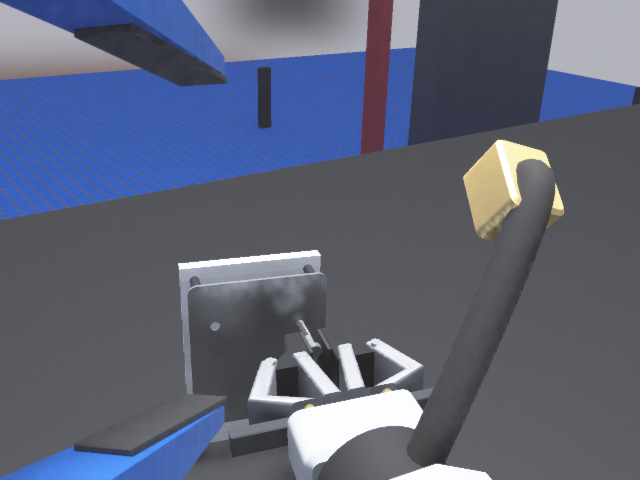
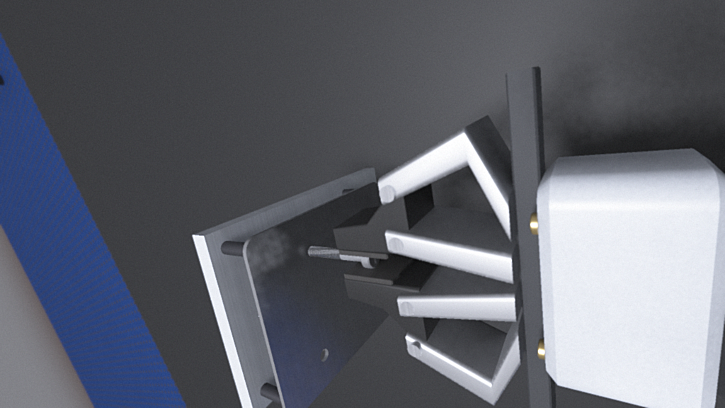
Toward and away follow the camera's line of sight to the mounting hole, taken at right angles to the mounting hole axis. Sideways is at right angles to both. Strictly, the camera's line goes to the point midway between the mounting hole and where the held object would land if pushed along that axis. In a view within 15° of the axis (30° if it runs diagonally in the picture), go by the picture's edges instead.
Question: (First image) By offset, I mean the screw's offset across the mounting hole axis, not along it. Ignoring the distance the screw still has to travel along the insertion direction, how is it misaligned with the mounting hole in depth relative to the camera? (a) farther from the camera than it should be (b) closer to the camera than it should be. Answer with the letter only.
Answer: a
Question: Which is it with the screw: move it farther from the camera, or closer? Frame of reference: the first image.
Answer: Move it closer to the camera, 17 mm.
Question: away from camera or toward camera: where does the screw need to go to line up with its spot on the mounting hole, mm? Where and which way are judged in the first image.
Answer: toward camera, 17 mm
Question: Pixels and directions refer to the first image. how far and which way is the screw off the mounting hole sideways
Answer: 41 mm right
